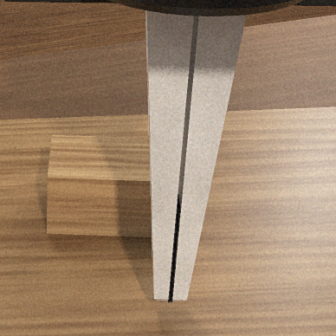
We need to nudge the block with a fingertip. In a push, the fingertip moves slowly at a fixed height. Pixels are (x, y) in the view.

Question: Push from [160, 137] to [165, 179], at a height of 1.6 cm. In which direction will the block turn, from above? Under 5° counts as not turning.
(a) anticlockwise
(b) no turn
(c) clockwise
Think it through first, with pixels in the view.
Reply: In the view, it goes mostly down.
The center of mass is at [110, 184]. Projected to the push's height, it's at [110, 176].
The push's line passes right of the center of mass.
Pushing down, right of the center of mass, turns it clockwise.
Answer: c
